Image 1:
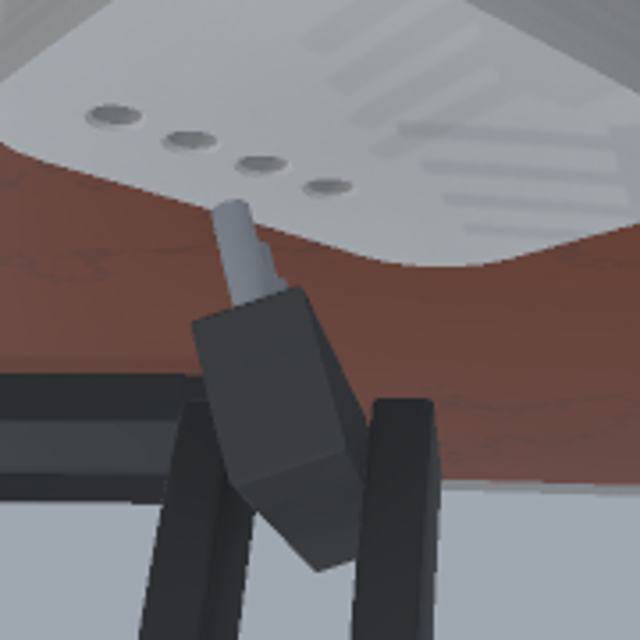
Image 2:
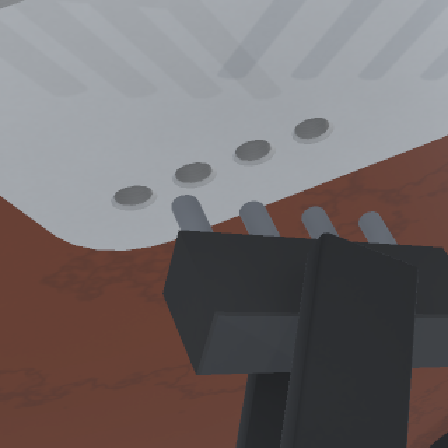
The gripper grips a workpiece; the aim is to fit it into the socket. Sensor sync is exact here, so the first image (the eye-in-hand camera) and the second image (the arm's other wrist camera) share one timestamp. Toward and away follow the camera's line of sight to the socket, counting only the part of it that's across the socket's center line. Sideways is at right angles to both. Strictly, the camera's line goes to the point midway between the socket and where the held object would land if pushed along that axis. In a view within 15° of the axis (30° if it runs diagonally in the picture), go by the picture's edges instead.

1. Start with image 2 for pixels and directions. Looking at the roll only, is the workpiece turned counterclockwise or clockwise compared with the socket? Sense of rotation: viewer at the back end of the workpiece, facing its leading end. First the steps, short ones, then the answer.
Across its leading end, its midline runs from (173, 204) to (378, 221)
Matched to the socket, that would run from (186, 263) to (377, 165)
So it's rolled about 41° clockwise
Answer: clockwise

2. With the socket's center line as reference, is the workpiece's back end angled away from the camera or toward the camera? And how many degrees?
toward, 18°

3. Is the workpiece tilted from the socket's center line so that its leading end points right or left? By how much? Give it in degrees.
left, 5°

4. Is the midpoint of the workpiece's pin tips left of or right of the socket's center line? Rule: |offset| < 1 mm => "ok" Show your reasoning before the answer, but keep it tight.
Leading end at (283, 213), socket at (224, 164)
Gap along the axis ≈ 9.6 mm
Pushed straight in, it lands at (259, 151)
Its miss has a component of 37.6 px right
Scale that way ≈ 8.08 px/mm
Offset = 37.6 / 8.08 = 4.7 mm
Answer: right

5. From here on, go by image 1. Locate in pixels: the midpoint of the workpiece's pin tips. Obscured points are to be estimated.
(261, 268)

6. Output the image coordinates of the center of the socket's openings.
(228, 155)

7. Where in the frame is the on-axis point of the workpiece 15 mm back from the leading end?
(300, 420)

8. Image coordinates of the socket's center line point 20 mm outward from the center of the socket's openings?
(211, 373)

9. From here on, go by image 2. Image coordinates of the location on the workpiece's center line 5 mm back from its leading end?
(297, 238)

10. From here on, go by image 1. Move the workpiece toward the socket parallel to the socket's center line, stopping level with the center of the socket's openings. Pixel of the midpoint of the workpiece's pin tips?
(268, 169)

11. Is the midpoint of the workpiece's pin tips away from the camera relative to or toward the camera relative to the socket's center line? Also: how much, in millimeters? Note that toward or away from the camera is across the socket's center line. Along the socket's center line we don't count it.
away, 2.8 mm

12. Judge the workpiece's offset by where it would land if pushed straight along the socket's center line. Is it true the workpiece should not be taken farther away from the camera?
Yes
